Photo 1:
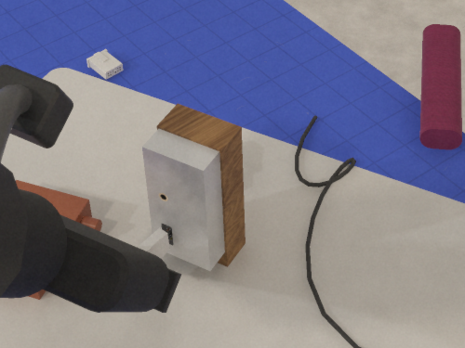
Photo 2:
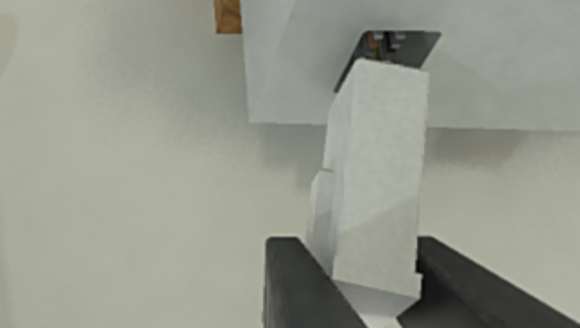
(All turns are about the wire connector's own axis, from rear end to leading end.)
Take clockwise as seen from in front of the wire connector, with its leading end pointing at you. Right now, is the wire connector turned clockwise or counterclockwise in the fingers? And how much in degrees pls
Clockwise, 6°
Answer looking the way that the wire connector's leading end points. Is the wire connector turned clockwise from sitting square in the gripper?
No
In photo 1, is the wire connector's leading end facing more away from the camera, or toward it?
Away
